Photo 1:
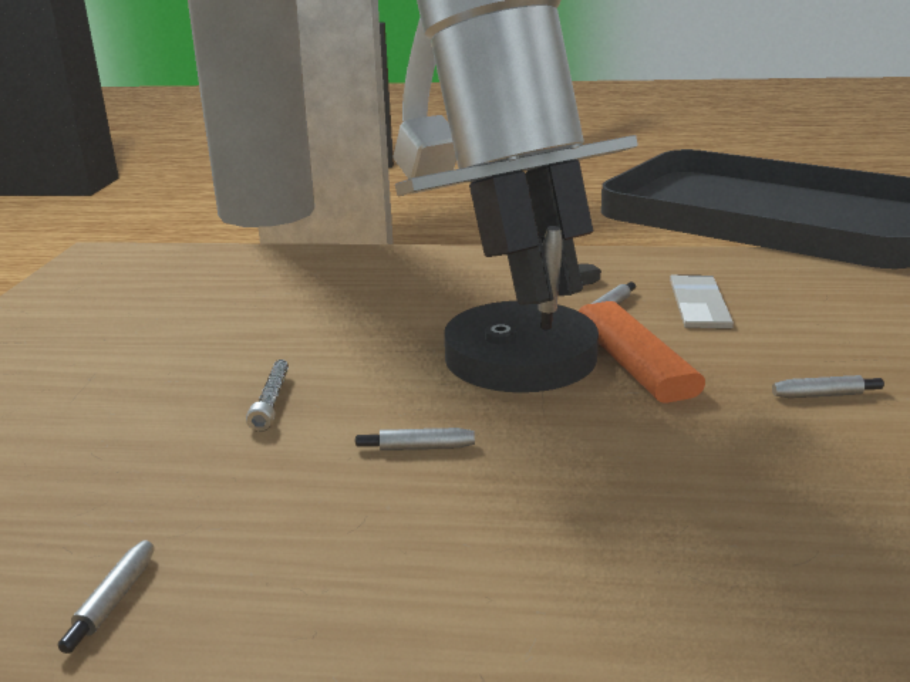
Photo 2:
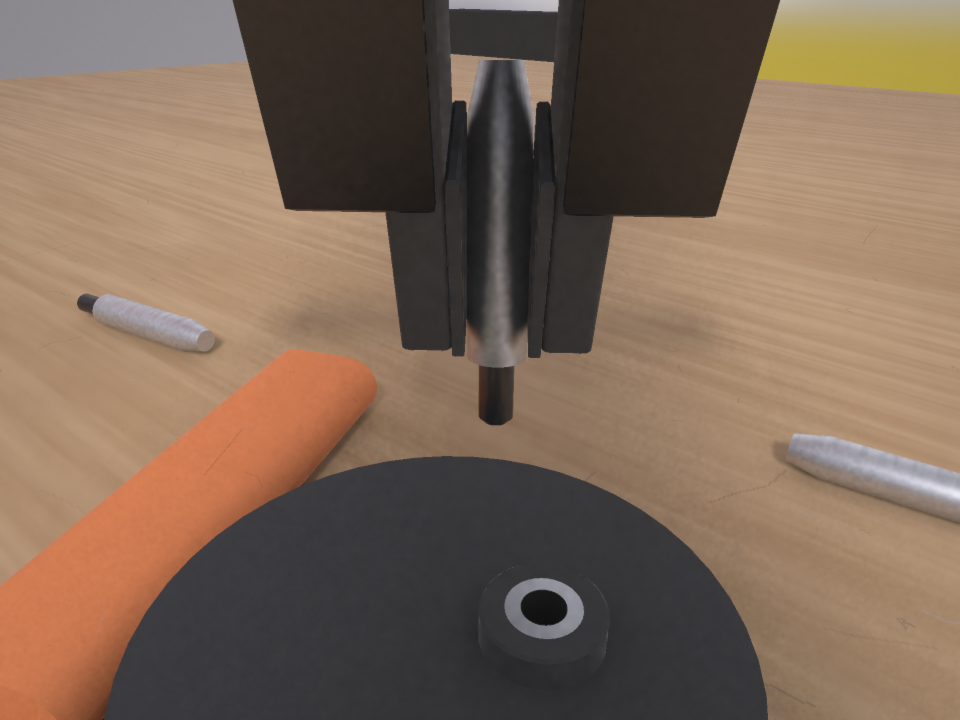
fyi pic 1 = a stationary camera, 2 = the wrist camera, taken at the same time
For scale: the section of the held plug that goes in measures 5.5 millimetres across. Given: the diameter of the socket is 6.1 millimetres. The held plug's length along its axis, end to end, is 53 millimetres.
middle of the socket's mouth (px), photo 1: [500, 328]
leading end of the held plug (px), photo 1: [545, 328]
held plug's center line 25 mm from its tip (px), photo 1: [549, 282]
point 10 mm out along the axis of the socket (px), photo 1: [500, 311]
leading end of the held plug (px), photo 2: [495, 420]
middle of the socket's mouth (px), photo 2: [544, 607]
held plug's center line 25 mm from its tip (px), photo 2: [498, 266]
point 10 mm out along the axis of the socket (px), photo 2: [548, 547]
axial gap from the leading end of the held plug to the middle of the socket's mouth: 9.6 mm
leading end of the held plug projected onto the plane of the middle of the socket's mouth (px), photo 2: [494, 469]
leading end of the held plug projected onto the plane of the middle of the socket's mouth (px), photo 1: [545, 345]
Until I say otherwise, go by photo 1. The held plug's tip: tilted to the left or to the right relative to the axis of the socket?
left
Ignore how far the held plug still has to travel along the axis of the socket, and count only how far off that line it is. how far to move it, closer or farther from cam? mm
farther, 20.1 mm
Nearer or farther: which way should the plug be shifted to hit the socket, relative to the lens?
Farther
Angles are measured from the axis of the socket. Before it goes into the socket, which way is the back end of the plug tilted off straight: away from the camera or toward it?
The back end is tilted 4° toward the camera.
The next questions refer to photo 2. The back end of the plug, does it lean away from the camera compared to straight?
Yes
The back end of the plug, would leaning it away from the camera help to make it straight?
No
